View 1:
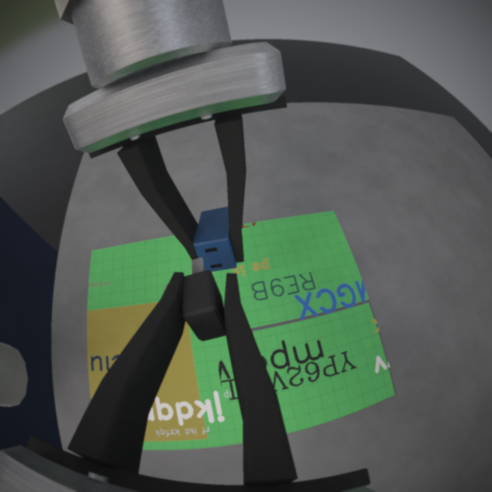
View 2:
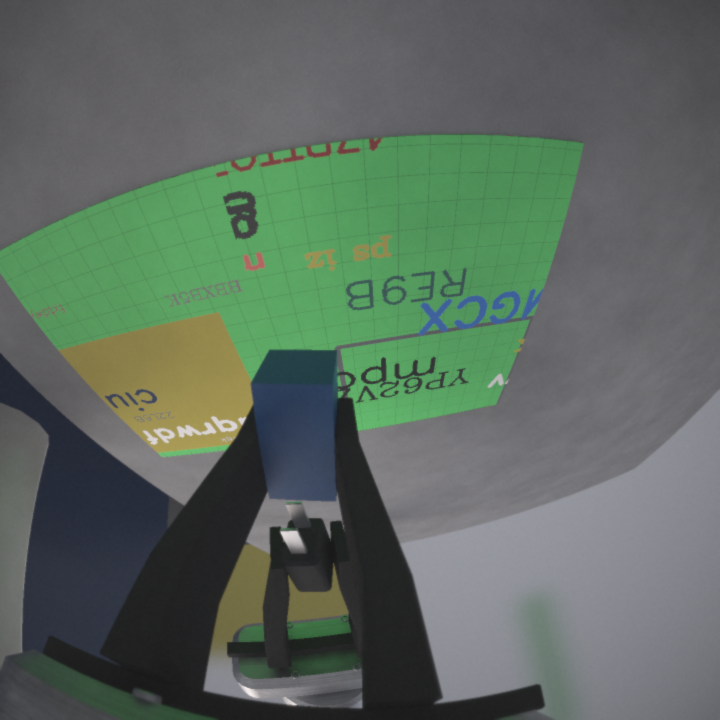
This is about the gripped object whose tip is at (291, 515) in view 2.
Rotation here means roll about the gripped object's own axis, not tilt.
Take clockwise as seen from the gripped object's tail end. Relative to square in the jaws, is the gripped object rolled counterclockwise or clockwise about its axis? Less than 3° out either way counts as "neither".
counterclockwise

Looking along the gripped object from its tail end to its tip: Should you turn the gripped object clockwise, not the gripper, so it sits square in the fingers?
yes

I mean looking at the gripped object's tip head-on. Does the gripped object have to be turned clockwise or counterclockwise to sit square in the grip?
counterclockwise

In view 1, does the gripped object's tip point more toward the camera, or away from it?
away
